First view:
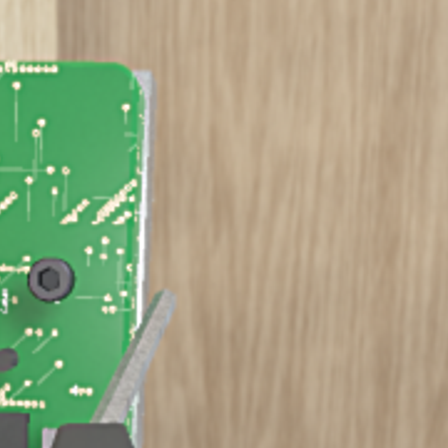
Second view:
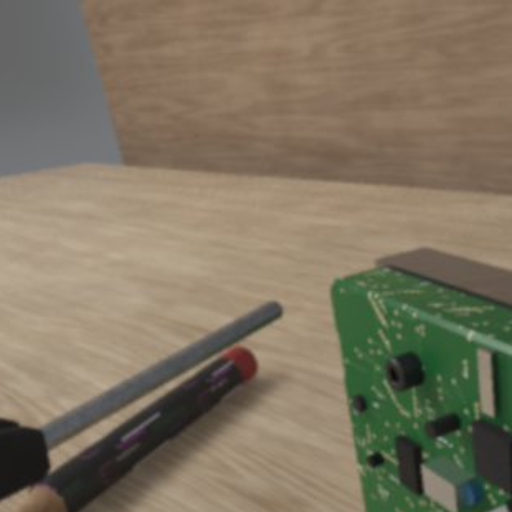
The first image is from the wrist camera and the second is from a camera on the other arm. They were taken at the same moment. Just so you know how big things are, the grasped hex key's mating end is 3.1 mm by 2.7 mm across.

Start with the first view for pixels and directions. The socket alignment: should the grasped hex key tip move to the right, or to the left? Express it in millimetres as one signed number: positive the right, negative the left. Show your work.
Tip at x=165, y=299, socket at x=48, y=279
Gap along the axis ≈ 20.2 mm
Pushed straight in, it lands at x=175, y=296
Its miss has a component of 126.4 px to the right
Scale that way ≈ 6.87 px/mm
Offset = 126.4 / 6.87 = 18.4 mm
=> -18.4
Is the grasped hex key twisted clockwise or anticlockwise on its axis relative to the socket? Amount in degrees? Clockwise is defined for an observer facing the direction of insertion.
Hard to tell from this view: probably between 6 deg clockwise and 22 deg anticlockwise. I'd look again from closer, or from another side.
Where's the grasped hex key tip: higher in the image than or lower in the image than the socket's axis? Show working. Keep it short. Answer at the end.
Tip at x=165, y=299, socket at x=48, y=279
Gap along the axis ≈ 20.2 mm
Pushed straight in, it lands at x=175, y=296
Its miss has a component of 17.0 px toward the bottom of the picture
Scale that way ≈ 6.91 px/mm
Offset = 17.0 / 6.91 = 2.5 mm
=> lower
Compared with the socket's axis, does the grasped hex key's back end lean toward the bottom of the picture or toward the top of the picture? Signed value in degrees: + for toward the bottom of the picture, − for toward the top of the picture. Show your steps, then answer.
Tip at x=165, y=299
30 mm back along its center line: x=117, y=401
If it were straight, that would be at x=145, y=304
The difference has a component of 98.8 px toward the bottom of the picture
At about 9.64 px/mm, that's 98.8 / 9.64 = 10.2 mm
Its back end leans asin(10.2 / 30) = 20° that way, so its tip points toward the top of the picture
=> 20
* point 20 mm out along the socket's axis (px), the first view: x=23, y=279
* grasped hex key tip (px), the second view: x=277, y=308
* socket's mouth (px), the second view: x=393, y=375
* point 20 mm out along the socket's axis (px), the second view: x=294, y=409
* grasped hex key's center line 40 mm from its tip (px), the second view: x=50, y=435
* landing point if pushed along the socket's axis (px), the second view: x=386, y=278
